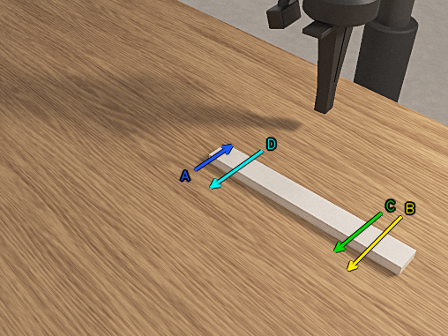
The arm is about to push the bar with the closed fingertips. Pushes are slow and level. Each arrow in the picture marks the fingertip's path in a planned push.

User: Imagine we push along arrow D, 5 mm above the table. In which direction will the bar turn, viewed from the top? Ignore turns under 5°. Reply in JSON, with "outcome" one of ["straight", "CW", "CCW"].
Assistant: {"outcome": "CCW"}
